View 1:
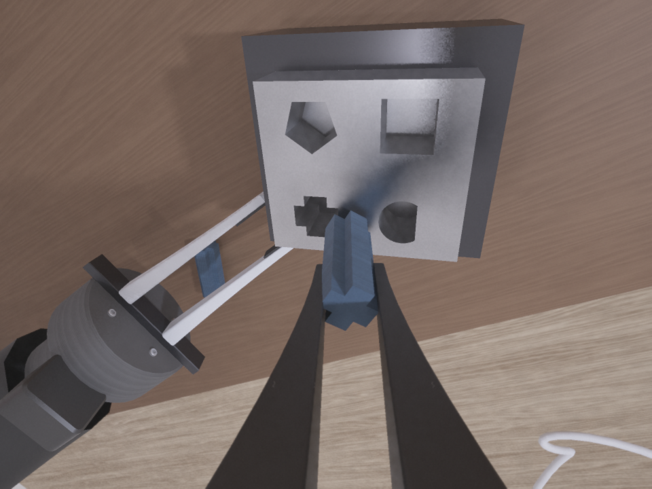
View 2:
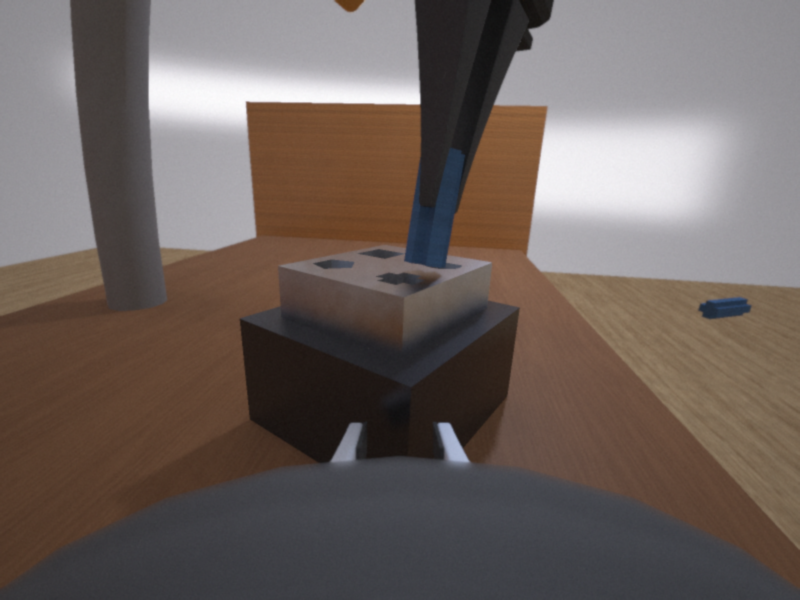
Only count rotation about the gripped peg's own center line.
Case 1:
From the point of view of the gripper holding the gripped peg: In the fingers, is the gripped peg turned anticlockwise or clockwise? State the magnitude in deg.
32 degrees clockwise

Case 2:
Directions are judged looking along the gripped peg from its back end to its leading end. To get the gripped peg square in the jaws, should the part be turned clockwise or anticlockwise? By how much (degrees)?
32 degrees anticlockwise
